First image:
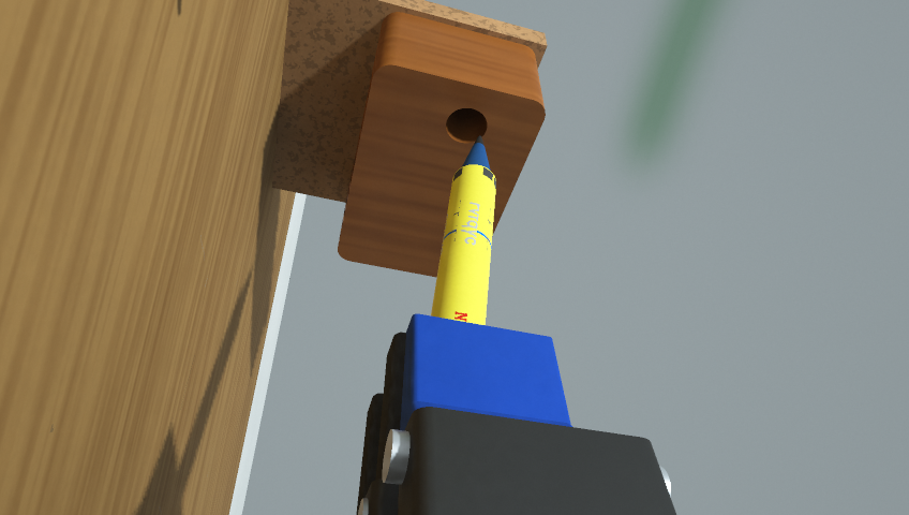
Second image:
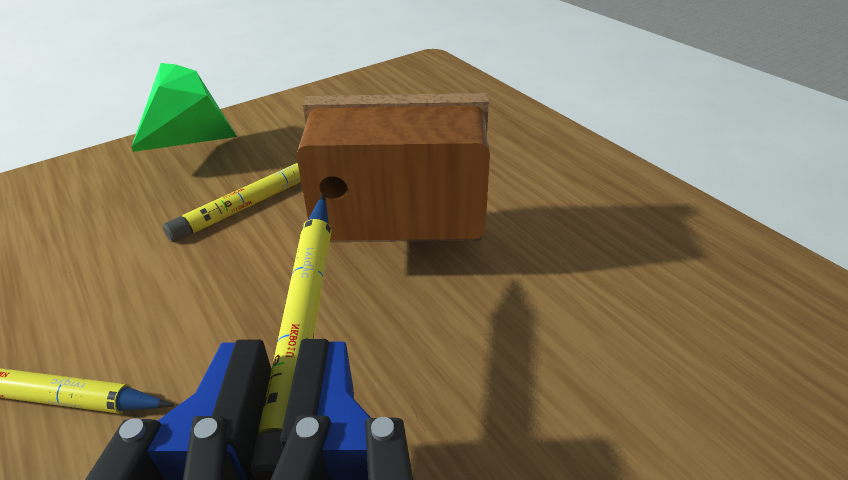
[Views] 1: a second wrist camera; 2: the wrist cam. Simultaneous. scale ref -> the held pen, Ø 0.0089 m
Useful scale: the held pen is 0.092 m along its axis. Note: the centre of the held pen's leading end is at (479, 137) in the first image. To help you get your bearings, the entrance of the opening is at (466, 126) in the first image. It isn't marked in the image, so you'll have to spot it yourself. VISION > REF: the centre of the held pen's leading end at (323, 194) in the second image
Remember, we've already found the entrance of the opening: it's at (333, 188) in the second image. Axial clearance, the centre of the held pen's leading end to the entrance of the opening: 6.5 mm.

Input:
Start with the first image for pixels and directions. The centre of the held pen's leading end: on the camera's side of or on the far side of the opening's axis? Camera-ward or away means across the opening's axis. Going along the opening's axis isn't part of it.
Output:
camera's side
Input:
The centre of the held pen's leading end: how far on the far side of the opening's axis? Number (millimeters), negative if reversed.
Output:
-1.3
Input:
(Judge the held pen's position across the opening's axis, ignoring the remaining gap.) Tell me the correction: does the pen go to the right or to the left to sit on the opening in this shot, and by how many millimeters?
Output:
To the left, 2.9 millimeters
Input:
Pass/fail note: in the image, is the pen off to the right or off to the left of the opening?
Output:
Off to the right
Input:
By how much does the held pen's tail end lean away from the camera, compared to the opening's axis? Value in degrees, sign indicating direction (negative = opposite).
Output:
-2
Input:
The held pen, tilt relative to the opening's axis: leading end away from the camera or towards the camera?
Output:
away
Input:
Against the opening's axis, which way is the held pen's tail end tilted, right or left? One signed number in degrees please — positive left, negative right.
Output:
5
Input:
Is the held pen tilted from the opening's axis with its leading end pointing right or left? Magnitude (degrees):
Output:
right, 5 degrees
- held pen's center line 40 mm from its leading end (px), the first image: (464, 265)
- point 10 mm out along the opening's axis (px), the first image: (467, 152)
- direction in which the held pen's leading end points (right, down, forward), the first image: [0.10, -0.69, 0.71]
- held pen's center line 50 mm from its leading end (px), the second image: (299, 319)
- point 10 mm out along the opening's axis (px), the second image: (329, 206)
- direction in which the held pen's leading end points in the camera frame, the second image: [0.01, -0.72, 0.70]
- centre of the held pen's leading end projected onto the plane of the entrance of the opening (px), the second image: (326, 182)
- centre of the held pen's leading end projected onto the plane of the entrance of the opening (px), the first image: (479, 120)
